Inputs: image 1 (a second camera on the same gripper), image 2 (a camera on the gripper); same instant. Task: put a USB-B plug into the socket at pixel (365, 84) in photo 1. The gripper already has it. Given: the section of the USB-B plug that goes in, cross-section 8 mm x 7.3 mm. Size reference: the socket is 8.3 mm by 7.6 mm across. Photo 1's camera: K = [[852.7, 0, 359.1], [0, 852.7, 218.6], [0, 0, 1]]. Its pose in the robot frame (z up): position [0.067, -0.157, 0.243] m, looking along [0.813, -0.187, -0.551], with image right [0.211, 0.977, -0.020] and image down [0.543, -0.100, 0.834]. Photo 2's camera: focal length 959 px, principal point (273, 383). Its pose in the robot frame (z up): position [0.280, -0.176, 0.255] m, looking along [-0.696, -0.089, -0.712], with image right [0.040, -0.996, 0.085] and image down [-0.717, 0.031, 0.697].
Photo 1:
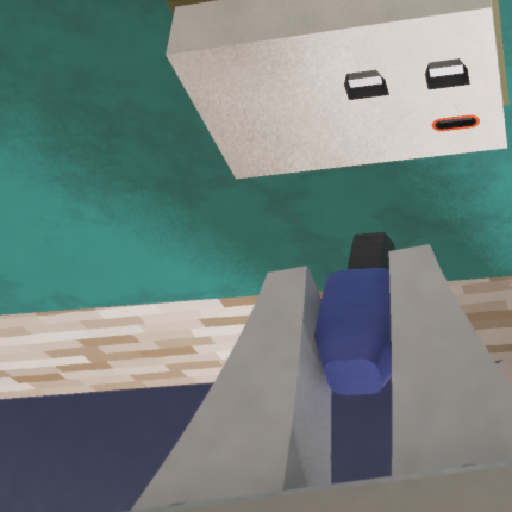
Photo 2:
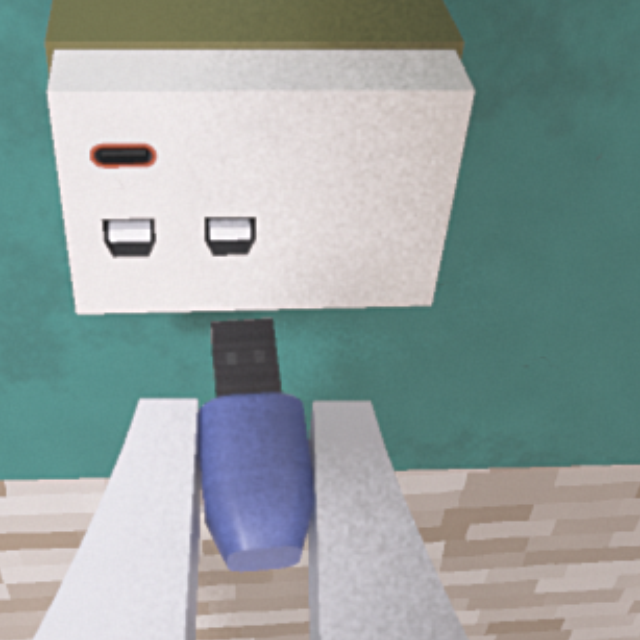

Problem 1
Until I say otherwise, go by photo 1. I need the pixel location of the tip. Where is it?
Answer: (373, 247)
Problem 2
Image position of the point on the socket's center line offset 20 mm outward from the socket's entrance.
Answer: (363, 166)
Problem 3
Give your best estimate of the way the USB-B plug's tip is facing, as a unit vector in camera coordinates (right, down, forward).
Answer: [0.12, -0.63, 0.76]
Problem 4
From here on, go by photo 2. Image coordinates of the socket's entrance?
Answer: (230, 236)
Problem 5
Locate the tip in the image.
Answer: (241, 333)
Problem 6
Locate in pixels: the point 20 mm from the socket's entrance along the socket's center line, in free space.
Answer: (237, 317)
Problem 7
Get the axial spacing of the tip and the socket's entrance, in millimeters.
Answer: 32.6 mm
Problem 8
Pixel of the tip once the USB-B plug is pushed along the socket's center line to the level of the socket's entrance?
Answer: (228, 194)
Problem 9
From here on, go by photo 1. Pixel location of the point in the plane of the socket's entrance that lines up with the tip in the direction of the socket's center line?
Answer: (375, 110)
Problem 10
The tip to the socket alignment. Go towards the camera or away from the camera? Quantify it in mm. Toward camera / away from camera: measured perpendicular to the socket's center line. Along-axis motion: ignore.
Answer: Towards, 7.7 mm
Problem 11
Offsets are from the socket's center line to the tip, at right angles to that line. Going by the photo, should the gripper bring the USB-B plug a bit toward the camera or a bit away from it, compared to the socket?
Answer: A bit toward the camera, 7.7 mm.
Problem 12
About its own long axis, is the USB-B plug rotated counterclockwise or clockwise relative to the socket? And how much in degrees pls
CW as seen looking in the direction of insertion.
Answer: Counterclockwise, 1 deg
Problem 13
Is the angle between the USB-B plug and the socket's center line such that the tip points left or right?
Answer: Right
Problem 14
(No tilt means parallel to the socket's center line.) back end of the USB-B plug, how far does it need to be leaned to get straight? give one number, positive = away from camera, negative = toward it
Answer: +17°
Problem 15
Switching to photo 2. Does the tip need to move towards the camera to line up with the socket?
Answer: No
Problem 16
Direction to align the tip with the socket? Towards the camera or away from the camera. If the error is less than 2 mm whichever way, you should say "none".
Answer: Away
